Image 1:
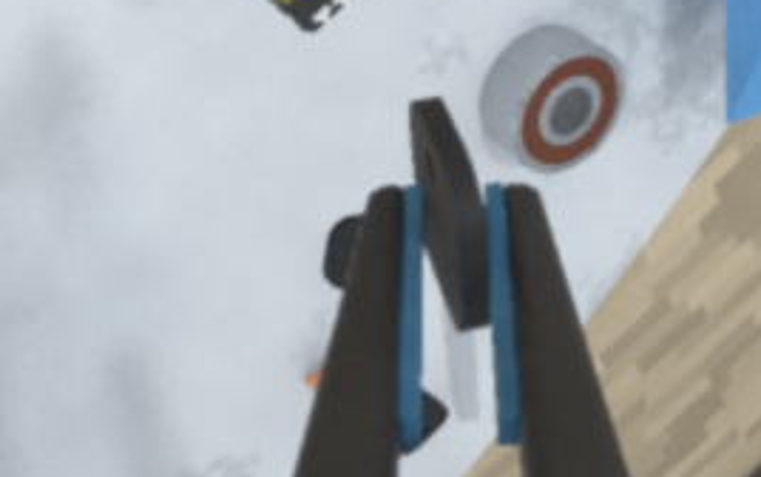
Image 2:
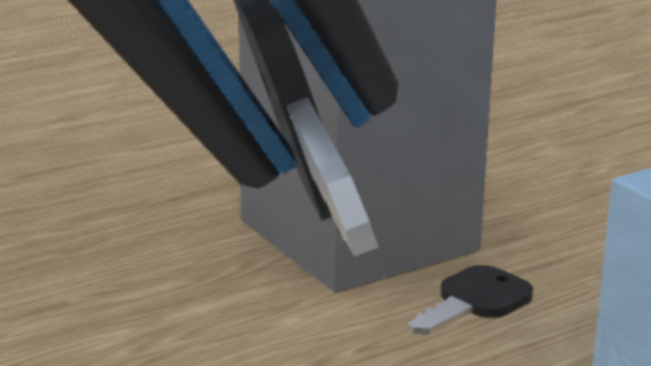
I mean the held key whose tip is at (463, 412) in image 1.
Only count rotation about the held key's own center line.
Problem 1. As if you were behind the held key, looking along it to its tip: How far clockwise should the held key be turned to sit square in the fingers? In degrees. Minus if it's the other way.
13
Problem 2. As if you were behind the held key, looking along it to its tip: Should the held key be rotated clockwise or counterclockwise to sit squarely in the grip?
clockwise
